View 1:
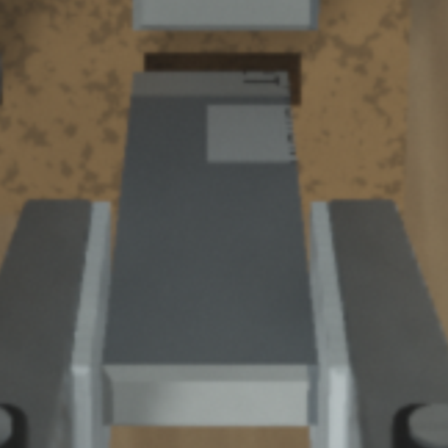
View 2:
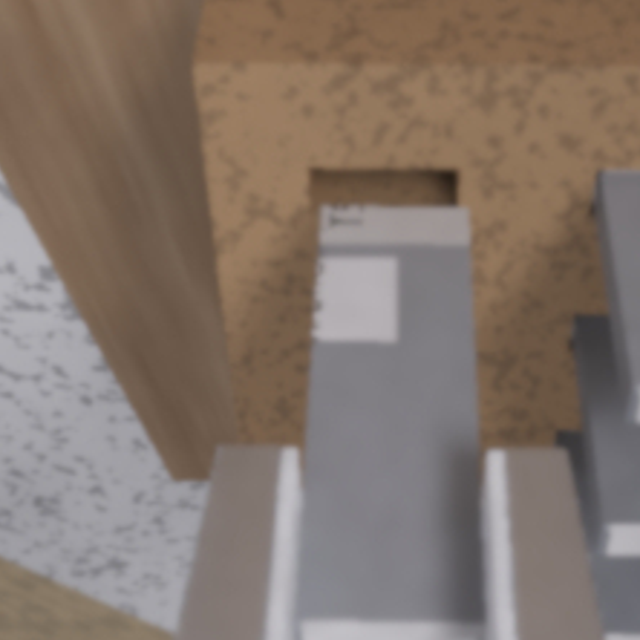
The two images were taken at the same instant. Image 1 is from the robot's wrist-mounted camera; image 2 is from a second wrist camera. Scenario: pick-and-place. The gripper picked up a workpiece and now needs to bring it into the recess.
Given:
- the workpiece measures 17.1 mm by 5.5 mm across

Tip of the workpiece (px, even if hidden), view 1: [210, 91]
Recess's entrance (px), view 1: [222, 79]
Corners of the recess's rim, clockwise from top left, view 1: [143, 52], [302, 52], [301, 106], [143, 106]
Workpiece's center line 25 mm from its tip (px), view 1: [210, 194]
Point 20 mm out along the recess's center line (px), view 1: [223, 156]
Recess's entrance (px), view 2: [383, 191]
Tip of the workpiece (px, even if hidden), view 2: [395, 221]
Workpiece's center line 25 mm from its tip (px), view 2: [393, 369]
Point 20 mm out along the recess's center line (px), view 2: [381, 302]
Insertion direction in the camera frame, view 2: [0.02, -0.77, 0.64]
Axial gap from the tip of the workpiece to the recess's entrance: 4.8 mm
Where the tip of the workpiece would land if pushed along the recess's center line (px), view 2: [395, 195]
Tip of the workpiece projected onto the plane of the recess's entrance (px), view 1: [210, 73]
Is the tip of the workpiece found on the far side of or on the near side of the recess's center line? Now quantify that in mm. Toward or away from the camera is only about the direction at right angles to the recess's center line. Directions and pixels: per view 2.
0.7 mm to the far side
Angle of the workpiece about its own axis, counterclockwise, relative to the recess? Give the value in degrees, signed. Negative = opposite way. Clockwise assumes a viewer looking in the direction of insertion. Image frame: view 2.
0
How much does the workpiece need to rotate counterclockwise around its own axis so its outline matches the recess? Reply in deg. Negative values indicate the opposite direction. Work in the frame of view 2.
0
